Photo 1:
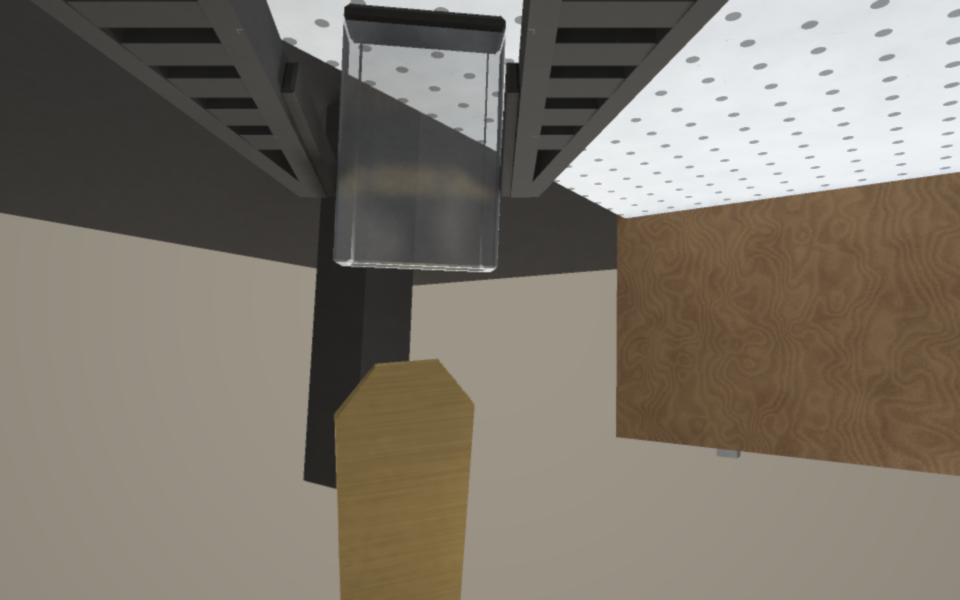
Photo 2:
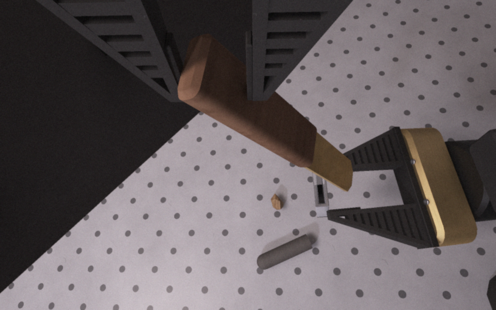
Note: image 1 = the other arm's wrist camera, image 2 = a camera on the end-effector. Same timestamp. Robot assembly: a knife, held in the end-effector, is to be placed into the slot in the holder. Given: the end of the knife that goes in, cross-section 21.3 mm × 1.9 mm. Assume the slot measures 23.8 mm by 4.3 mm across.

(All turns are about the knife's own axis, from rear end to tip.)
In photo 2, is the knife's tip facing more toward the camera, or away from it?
Away

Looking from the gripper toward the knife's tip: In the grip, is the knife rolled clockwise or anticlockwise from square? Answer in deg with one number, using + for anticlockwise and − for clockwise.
-13

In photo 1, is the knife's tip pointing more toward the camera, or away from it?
Toward
